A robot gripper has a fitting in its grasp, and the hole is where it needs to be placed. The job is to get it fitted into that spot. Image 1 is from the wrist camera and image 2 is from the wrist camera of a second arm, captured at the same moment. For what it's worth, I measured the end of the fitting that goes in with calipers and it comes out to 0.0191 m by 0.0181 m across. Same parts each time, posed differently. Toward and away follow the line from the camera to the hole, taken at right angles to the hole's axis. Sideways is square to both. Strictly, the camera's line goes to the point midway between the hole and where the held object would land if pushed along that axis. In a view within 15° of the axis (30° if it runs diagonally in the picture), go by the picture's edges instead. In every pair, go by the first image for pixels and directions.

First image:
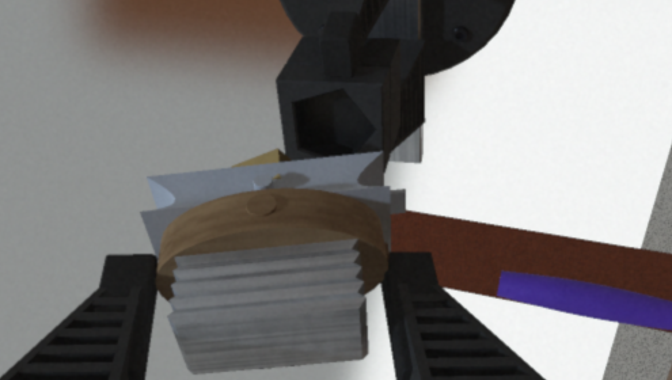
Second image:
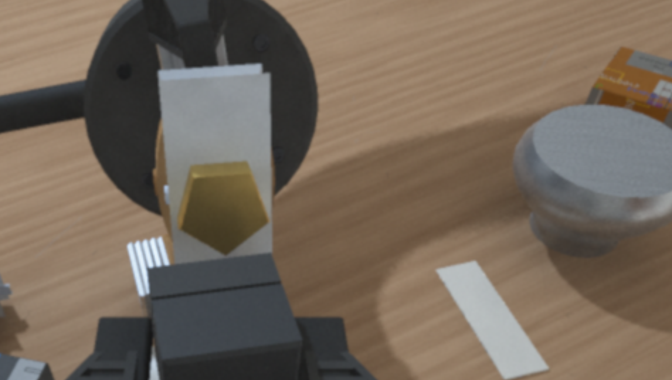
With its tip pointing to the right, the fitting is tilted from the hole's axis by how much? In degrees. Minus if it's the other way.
-18

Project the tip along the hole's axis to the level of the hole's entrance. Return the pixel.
(288, 146)

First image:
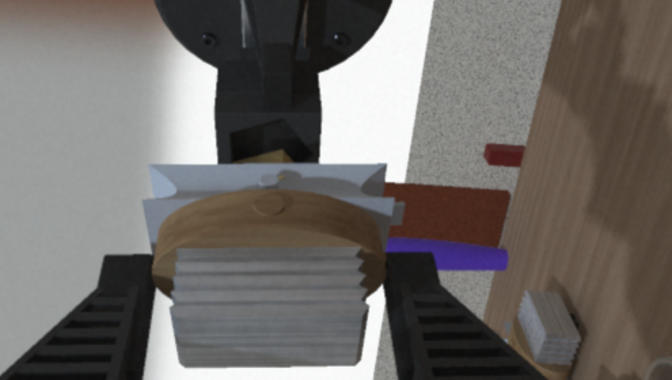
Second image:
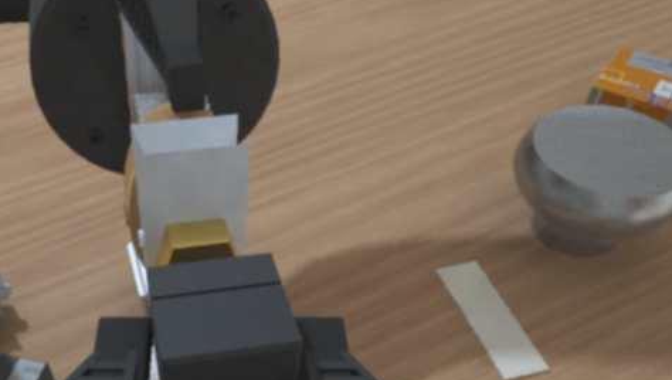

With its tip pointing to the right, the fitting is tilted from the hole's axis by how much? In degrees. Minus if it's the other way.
0

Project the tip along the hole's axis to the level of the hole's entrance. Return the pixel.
(268, 155)
